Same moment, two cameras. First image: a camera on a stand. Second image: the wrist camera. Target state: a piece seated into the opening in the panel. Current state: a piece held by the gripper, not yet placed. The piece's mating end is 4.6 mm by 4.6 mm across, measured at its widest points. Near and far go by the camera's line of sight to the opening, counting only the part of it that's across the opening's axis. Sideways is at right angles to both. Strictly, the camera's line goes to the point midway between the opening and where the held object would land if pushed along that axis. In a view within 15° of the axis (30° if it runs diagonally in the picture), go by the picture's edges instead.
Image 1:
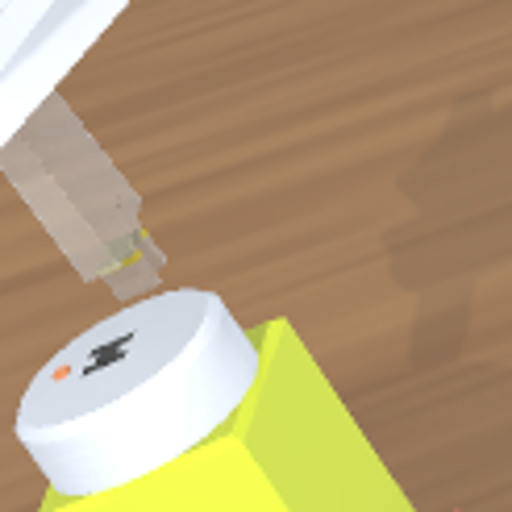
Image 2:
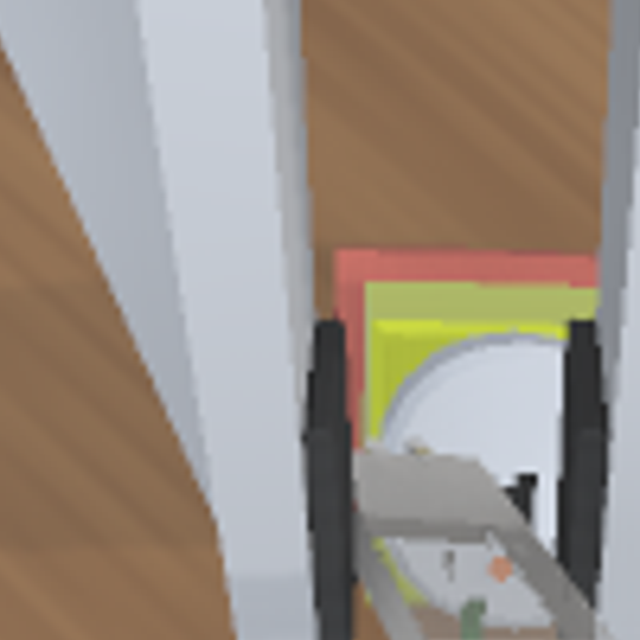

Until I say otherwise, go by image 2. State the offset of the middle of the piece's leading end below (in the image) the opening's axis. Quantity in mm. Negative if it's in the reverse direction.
-4
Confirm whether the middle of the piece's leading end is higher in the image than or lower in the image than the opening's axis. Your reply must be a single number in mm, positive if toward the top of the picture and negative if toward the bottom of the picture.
4
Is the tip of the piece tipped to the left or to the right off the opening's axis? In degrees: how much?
Left, 6.0°
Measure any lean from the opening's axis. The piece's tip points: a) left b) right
a
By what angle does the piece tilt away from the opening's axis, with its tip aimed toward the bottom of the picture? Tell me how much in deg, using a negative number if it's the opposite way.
-0.3
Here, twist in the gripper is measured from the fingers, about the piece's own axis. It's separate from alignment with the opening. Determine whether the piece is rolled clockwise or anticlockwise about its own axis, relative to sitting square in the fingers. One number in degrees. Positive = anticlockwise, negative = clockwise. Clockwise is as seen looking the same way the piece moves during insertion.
-4.5
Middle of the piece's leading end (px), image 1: (144, 280)
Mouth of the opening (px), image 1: (107, 354)
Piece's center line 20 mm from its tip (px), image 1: (31, 133)
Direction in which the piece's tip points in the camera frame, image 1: [0.48, 0.71, 0.51]
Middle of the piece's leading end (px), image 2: (390, 466)
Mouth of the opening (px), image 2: (503, 503)
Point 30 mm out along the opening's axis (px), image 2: (547, 617)
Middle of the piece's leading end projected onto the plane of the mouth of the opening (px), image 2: (390, 461)
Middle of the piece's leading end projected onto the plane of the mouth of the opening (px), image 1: (154, 295)
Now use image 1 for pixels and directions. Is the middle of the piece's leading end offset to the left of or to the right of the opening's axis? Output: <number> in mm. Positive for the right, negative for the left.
7
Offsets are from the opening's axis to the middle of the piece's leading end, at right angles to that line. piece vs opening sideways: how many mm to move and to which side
7 mm, left
